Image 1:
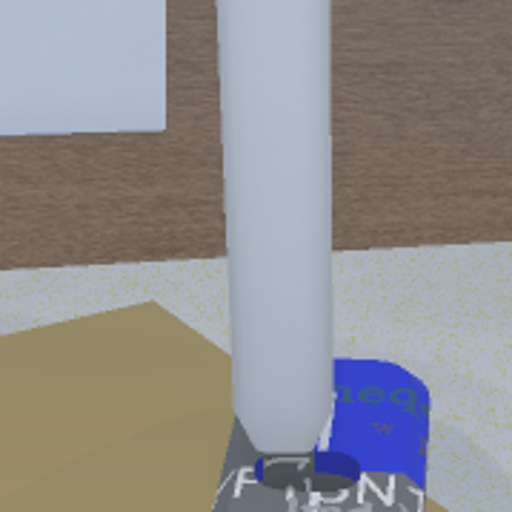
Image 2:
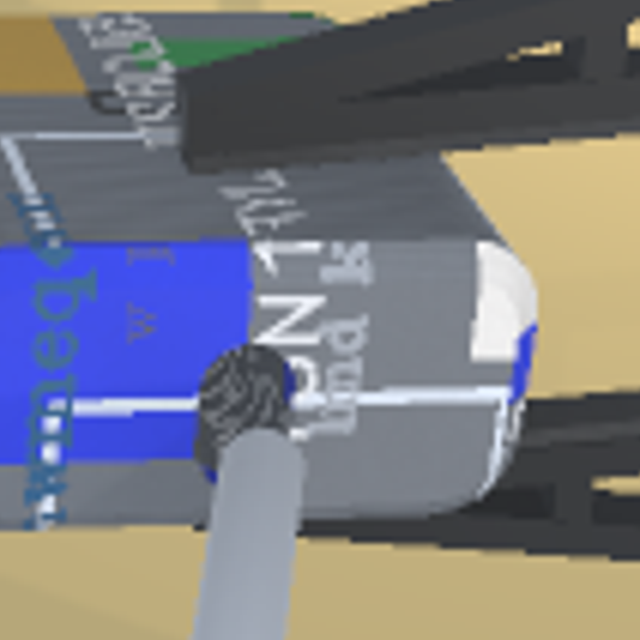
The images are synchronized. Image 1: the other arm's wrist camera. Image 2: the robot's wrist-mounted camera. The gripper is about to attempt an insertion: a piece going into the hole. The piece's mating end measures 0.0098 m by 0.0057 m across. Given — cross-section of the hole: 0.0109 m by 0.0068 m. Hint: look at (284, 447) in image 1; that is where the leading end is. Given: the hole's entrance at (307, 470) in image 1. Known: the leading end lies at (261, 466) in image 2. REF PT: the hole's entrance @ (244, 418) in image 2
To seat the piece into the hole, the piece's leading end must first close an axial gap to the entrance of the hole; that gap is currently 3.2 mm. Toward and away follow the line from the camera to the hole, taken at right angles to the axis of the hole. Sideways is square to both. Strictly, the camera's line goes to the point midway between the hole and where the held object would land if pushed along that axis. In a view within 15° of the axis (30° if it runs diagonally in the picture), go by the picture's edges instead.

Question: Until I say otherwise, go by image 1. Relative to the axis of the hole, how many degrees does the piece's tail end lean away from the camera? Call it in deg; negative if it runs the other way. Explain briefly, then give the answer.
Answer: If it were straight, the piece would be seen about 54° from end-on
It's seen about 70° from end-on
Its tail end leans 70 - 54 = 16° away from the camera, so its leading end points toward the camera
Answer: 16
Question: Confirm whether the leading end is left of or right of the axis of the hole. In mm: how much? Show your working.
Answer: Leading end at (284, 447), hole at (307, 470)
Gap along the axis ≈ 3.2 mm
Pushed straight in, it lands at (285, 473)
Its miss has a component of 21.9 px left
Scale that way ≈ 9.97 px/mm
Offset = 21.9 / 9.97 = 2.2 mm
Answer: Left, 2.2 mm
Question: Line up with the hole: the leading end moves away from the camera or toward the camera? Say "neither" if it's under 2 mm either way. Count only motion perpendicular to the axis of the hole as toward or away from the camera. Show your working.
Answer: Image 1: leading end at (284, 447), hole at (307, 470)
Image 2: leading end at (261, 466), hole at (244, 418)
Let g be the gap along the axis, d the offset away from image 1's camera, and s the offset to the right in image 1
s ≈ -2.2 mm
In image 1 it looks 2.3 mm out along the axis: 0.79 g + 0.61 d + 0.01 s = 2.3
In image 2 it looks -0.5 mm across the axis (right is positive): -0.92 d + 0.38 s = -0.5
Solving: g = 3.2 mm, d = -0.4 mm
Answer: neither
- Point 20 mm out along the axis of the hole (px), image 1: (303, 293)
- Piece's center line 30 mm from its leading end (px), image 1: (276, 126)
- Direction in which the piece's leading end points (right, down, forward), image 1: [0.01, 0.90, 0.44]
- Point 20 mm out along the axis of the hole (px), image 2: (314, 554)
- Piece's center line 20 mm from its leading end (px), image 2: (241, 613)
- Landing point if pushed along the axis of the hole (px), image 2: (251, 446)
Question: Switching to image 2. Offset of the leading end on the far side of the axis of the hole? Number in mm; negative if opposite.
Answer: 2.2
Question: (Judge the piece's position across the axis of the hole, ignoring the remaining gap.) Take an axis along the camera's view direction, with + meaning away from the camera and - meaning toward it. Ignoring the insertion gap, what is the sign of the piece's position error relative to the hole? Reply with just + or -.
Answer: +
